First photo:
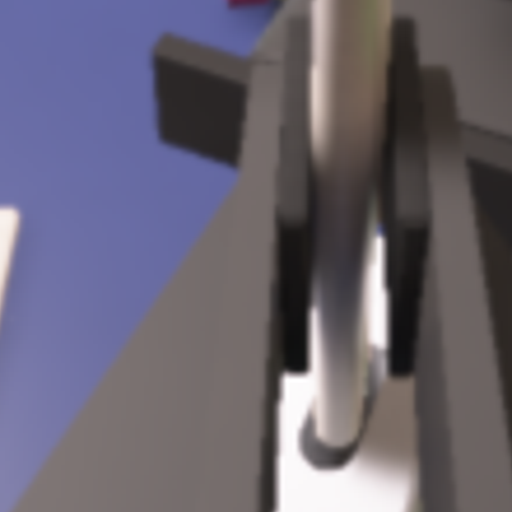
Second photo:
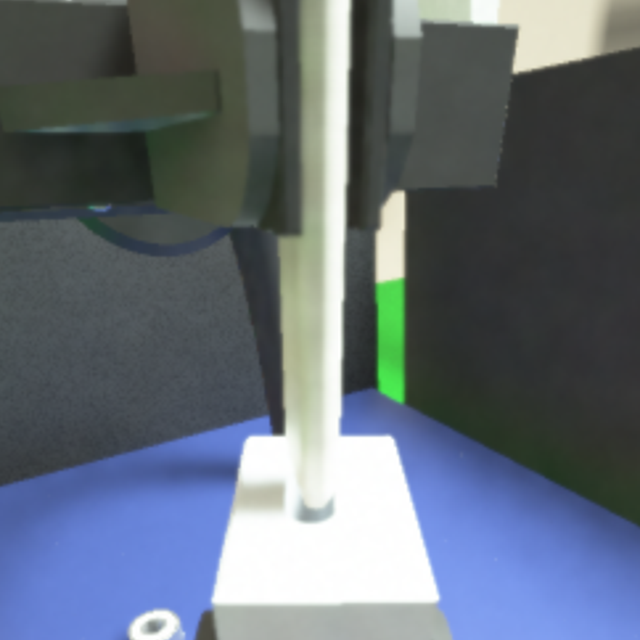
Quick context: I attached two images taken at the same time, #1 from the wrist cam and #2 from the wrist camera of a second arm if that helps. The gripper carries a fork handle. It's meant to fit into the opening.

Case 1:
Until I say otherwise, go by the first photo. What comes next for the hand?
Twist the fork handle 13° clockwise, as seen from its back end. Then slide it straight in.
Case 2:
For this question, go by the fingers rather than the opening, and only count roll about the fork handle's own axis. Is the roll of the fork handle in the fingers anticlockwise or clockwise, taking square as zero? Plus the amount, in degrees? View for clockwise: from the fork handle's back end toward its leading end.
Clockwise, 9°
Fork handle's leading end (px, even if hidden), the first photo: (343, 398)
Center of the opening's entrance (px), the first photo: (343, 400)
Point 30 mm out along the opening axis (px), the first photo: (346, 252)
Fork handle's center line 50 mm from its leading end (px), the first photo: (351, 112)
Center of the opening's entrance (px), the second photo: (310, 492)
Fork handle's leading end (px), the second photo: (310, 492)
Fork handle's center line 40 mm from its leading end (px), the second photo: (308, 137)
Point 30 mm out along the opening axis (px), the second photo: (308, 252)
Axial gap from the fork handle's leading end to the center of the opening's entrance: 0 mm
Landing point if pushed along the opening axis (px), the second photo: (310, 493)
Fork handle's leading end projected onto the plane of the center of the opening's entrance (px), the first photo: (343, 399)
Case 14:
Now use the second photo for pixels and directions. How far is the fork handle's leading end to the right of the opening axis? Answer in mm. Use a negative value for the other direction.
0
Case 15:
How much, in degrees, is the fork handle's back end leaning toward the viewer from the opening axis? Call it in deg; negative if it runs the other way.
0
